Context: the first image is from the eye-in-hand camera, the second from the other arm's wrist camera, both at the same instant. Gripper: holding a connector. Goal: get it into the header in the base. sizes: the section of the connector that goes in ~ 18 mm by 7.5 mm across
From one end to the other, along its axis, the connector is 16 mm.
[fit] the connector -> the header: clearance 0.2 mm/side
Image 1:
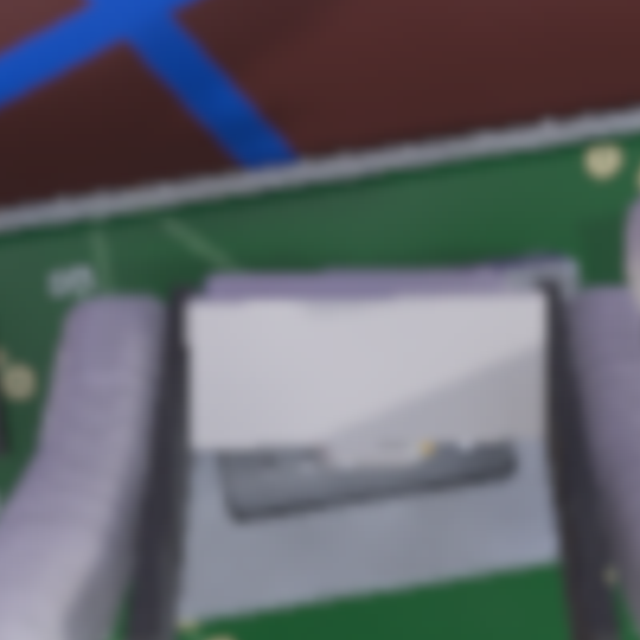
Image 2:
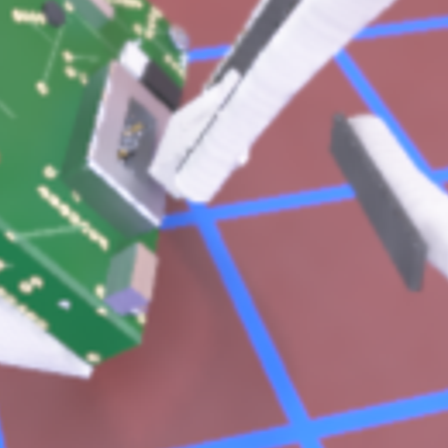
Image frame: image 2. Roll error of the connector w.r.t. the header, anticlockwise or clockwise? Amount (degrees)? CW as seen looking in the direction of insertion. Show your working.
Across its leading end, its midline runs from [160, 142] to [188, 170]
Matched to the header, that would run from [159, 144] to [188, 168]
So it's rolled about 8° clockwise
Answer: 8° clockwise

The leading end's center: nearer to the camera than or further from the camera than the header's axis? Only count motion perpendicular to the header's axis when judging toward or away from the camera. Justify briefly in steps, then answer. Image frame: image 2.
Leading end at [174, 156], header at [137, 139]
Gap along the axis ≈ 2.9 mm
Pushed straight in, it lands at [162, 163]
Its miss has a component of 8.6 px further from the camera
Scale that way ≈ 2.79 px/mm
Offset = 8.6 / 2.79 = 3.1 mm
Answer: further
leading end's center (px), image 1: [354, 333]
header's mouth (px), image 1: [364, 440]
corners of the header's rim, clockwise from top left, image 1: [207, 401], [501, 353], [520, 478], [228, 526]
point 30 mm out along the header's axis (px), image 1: [373, 501]
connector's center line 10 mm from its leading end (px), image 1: [363, 356]
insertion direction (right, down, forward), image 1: [-0.05, -0.09, 0.99]
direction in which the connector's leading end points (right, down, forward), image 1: [-0.09, -0.16, 0.98]
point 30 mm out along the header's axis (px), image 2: [271, 58]
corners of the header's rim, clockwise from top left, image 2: [130, 93], [158, 120], [145, 186], [115, 159]
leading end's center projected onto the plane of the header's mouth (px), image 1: [354, 330]
